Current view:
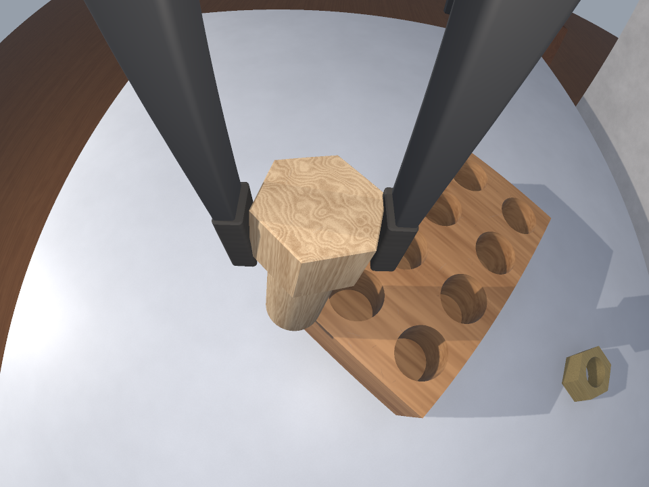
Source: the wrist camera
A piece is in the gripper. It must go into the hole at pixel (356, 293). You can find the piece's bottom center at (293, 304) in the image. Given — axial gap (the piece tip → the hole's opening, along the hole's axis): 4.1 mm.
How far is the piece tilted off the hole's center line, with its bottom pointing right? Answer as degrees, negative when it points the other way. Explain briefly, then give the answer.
Bottom at (293, 304)
50 mm back along its center line: (306, 257)
If it were straight, that would be at (287, 263)
The difference has a component of 17.2 px right
At about 2.76 px/mm, that's 17.2 / 2.76 = 6.2 mm
Its top leans asin(6.2 / 50) = 7° that way, so its bottom points left
Final answer: -7
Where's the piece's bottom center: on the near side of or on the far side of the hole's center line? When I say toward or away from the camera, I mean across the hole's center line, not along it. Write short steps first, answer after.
Bottom at (293, 304), hole at (356, 293)
Gap along the axis ≈ 4.1 mm
Pushed straight in, it lands at (293, 306)
Its miss has a component of 22.5 px to the near side
Scale that way ≈ 1.85 px/mm
Offset = 22.5 / 1.85 = 12.2 mm
Final answer: Near side
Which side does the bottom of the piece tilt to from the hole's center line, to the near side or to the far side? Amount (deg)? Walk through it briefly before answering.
If it were straight, the piece would be seen about 17° from end-on
It's seen about 21° from end-on
Its top leans 21 - 17 = 4° to the far side, so its bottom points to the near side
Final answer: 4° to the near side
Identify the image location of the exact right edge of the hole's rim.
(384, 297)
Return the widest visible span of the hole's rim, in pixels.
57
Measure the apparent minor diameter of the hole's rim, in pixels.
53
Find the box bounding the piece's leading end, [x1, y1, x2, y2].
[265, 279, 320, 330]
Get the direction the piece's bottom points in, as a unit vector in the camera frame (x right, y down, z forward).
[-0.18, 0.51, 0.84]
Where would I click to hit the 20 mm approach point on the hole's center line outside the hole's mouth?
(362, 280)
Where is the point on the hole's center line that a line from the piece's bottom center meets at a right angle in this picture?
(357, 291)
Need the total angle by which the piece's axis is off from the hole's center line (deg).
9
